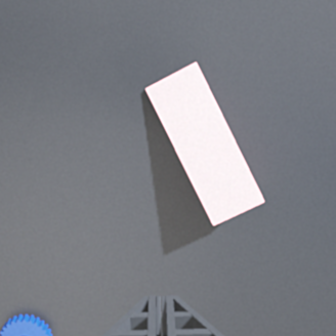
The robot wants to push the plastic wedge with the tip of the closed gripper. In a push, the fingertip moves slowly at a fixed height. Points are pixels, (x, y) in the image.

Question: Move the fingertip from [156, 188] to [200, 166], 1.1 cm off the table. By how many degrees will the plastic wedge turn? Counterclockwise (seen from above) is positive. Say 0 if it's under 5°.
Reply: 0
